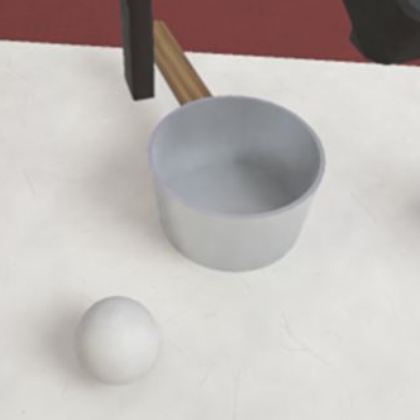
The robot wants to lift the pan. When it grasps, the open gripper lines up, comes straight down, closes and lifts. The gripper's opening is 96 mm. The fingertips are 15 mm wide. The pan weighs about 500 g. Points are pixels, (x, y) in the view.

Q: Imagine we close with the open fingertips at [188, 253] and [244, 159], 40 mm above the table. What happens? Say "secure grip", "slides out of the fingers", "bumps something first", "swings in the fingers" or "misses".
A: secure grip
